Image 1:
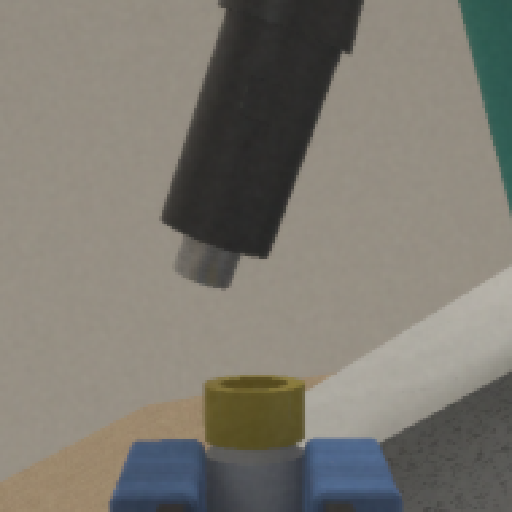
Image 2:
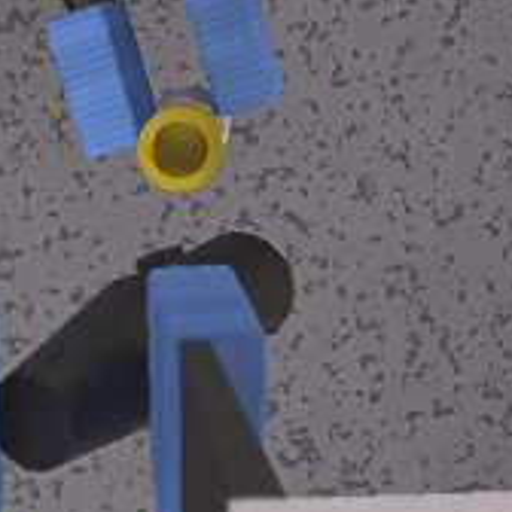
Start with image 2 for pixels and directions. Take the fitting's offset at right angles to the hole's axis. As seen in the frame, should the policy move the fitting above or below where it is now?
Above

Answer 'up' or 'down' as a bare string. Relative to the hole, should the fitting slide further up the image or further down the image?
up

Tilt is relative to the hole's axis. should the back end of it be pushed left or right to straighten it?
right

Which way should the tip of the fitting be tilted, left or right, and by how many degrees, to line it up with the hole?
Left, 21 degrees

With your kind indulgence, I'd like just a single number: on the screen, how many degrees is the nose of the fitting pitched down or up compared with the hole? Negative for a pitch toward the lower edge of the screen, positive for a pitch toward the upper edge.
+2°

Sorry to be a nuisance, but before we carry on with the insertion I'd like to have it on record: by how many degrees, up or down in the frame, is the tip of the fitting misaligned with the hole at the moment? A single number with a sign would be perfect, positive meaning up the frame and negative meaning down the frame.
+2°

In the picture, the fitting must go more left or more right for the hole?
More left

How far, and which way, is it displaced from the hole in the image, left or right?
12.7 mm right
